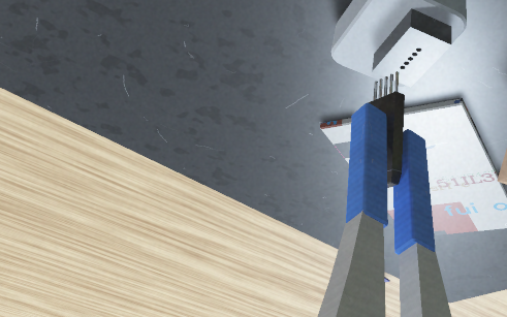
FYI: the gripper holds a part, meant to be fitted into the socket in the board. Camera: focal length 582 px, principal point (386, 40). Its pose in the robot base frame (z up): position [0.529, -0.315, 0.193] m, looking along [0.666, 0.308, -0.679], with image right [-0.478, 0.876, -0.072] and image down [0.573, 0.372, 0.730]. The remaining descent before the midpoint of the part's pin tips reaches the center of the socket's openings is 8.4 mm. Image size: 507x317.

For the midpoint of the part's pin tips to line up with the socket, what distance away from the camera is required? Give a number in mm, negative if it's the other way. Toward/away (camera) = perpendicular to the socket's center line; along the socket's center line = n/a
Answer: 0.4
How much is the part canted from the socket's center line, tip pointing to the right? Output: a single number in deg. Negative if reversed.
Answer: -1.6
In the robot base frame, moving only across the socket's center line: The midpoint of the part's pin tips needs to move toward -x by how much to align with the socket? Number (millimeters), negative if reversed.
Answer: 2.8
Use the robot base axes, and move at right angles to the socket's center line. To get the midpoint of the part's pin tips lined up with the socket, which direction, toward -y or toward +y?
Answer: +y
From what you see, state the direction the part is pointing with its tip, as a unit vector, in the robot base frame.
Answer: [-0.22, -0.14, -0.96]
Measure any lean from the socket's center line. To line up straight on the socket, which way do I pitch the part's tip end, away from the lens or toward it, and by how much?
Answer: Away from the lens, 15.3°
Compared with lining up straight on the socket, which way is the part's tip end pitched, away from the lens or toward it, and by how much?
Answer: Toward the lens, 15.3°
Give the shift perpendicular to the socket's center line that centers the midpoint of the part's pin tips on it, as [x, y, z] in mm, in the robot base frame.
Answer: [-2.8, 6.5, 0.0]
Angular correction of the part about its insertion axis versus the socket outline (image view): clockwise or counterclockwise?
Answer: counterclockwise
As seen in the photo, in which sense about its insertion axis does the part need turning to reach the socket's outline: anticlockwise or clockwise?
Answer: anticlockwise
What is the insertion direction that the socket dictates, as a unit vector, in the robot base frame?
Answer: [0.00, 0.00, -1.00]
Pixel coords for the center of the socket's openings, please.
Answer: (410, 58)
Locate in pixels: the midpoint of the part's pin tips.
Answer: (386, 76)
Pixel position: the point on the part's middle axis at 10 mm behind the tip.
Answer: (384, 107)
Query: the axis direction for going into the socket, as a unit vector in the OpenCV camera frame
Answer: [0.07, -0.73, 0.68]
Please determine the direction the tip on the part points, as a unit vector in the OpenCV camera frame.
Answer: [0.05, -0.89, 0.46]
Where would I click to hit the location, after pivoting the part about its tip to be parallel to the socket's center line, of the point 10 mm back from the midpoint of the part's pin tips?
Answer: (384, 103)
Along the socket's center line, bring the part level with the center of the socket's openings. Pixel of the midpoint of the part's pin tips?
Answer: (388, 56)
